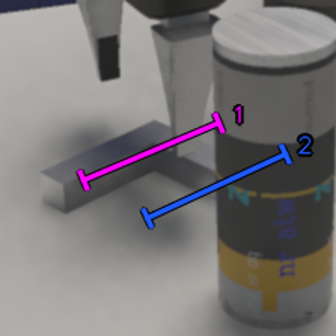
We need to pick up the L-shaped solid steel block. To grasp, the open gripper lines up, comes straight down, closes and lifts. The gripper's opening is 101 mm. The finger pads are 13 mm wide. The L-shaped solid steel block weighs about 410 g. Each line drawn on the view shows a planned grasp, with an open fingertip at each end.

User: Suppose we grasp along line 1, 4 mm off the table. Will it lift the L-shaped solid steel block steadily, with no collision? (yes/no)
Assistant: no
